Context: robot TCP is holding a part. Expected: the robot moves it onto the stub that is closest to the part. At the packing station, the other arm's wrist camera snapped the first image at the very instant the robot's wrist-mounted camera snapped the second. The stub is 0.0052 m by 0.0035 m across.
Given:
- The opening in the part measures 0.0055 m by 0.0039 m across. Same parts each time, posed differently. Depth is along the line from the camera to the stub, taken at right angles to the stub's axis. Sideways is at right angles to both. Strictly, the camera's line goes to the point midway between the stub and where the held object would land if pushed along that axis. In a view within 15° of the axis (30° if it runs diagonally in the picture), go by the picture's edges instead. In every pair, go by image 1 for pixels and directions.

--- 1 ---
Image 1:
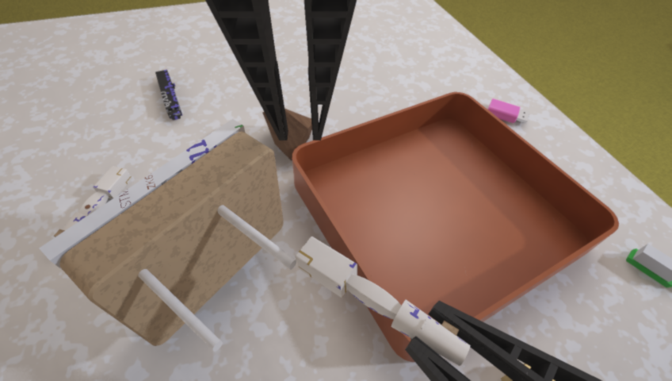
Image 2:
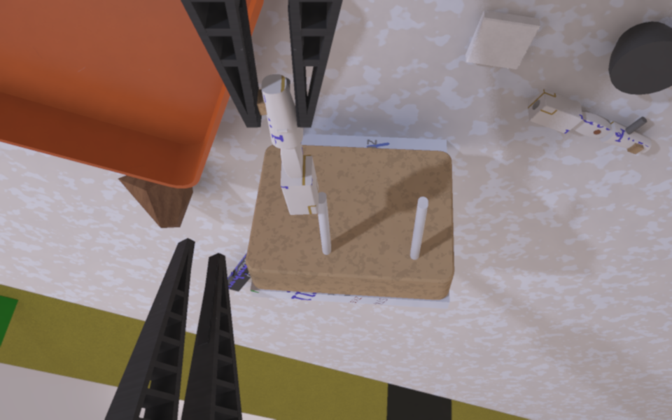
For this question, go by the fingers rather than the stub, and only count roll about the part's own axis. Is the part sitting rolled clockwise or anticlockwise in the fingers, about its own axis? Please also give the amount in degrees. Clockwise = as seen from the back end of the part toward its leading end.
0°
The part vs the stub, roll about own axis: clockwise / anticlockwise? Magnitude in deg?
5° anticlockwise
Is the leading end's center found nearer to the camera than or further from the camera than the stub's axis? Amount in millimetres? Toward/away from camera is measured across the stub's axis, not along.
0.2 mm further
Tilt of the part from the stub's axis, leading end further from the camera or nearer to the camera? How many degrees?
2° further
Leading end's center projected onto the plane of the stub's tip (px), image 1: (303, 251)
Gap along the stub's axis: 1.0 mm

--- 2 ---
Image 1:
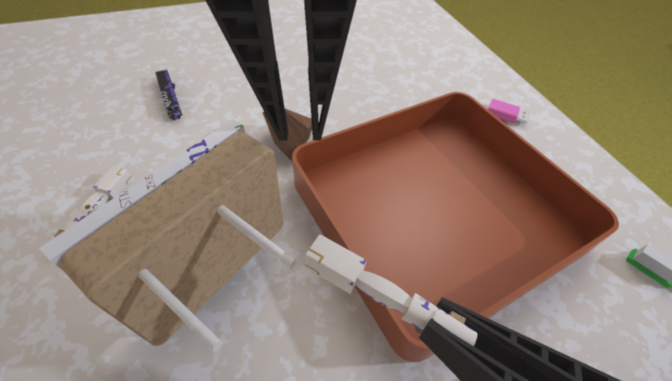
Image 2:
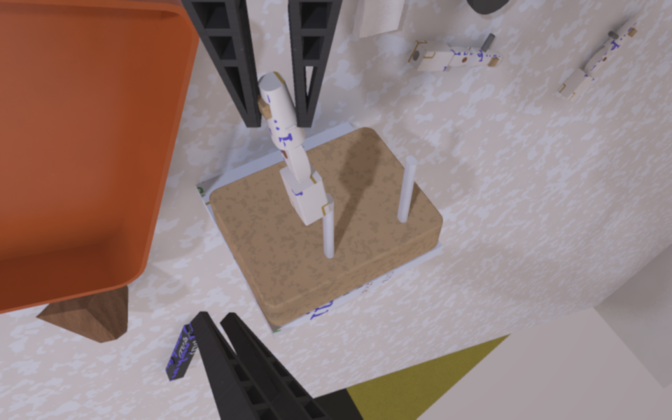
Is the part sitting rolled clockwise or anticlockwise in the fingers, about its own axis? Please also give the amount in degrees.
30° anticlockwise
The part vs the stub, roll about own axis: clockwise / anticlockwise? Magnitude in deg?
1° anticlockwise
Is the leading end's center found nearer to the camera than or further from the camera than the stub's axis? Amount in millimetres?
0.7 mm further
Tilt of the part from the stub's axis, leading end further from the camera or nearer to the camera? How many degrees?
5° nearer
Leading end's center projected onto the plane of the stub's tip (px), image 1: (306, 247)
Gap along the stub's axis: 2.6 mm
